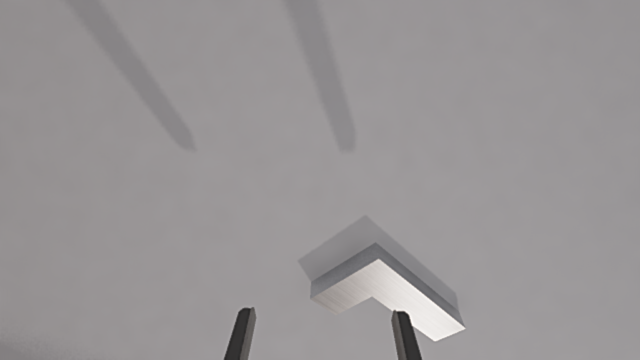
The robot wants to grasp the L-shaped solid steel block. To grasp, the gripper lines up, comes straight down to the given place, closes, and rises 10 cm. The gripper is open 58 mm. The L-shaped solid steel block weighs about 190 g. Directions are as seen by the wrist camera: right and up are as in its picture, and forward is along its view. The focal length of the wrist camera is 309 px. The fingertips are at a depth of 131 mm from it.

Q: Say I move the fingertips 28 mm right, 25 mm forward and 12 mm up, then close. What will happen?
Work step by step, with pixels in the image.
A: Open fingertips: (321, 266) and (436, 268)
Their height above the table: 8 mm
Way in: clear.
The fingers overlap it by 3 mm from their tips.
They meet a corner or a slope.
That's too steep for friction to hold.
Answer: It slips out as the fingers close.
